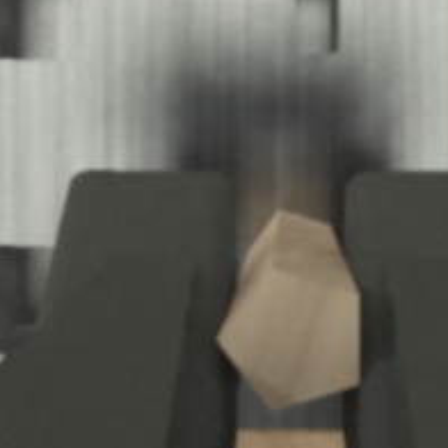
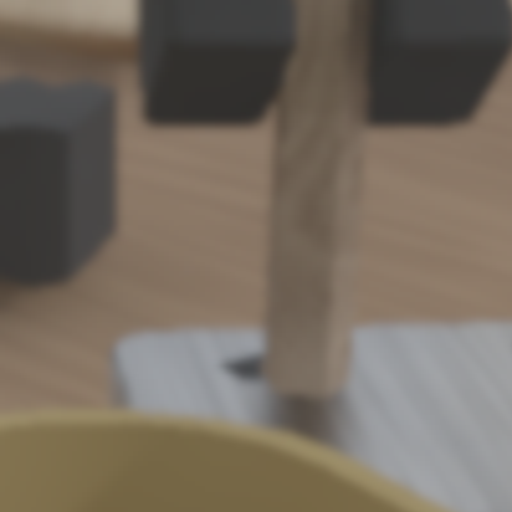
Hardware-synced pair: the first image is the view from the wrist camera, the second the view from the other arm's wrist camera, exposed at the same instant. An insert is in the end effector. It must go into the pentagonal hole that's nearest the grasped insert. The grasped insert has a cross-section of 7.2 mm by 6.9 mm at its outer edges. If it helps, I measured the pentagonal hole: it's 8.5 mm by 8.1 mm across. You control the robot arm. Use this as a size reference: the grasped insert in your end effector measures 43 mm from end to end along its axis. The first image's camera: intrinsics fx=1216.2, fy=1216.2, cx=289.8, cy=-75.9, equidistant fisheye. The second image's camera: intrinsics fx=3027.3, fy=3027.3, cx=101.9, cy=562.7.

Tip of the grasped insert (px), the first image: [293, 252]
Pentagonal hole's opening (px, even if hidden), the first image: [317, 306]
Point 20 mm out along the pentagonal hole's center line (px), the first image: [328, 355]
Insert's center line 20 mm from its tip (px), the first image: [294, 282]
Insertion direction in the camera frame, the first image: [-0.02, 0.14, 0.99]
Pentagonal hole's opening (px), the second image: [269, 368]
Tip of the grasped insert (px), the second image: [304, 382]
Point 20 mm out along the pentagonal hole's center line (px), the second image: [276, 127]
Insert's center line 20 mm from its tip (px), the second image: [316, 139]
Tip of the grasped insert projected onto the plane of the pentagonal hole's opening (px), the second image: [304, 385]
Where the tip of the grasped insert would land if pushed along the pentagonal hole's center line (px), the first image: [293, 252]
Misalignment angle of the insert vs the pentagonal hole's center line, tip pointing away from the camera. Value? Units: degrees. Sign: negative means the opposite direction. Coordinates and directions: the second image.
1.2
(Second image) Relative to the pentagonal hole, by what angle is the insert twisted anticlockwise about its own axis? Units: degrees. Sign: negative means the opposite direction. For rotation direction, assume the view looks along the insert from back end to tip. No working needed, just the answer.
-18.0
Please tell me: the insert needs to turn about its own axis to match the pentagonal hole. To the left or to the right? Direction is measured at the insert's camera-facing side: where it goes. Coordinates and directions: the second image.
Right
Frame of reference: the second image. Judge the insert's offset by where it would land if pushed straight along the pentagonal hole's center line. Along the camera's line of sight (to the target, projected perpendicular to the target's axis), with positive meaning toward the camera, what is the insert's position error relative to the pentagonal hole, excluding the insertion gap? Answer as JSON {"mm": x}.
{"mm": 4.3}
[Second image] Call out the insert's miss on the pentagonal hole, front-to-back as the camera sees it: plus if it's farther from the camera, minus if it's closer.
-4.3 mm
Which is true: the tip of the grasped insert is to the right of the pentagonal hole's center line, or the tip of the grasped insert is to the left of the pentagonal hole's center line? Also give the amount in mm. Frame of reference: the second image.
Right, 2.8 mm
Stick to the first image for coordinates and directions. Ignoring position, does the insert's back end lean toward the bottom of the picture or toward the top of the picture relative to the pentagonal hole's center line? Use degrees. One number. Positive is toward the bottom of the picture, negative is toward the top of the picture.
-1.4
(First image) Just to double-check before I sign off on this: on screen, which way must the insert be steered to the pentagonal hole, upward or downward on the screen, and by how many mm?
Downward, 4.7 mm
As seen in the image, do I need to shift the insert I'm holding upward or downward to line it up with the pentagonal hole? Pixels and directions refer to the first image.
downward
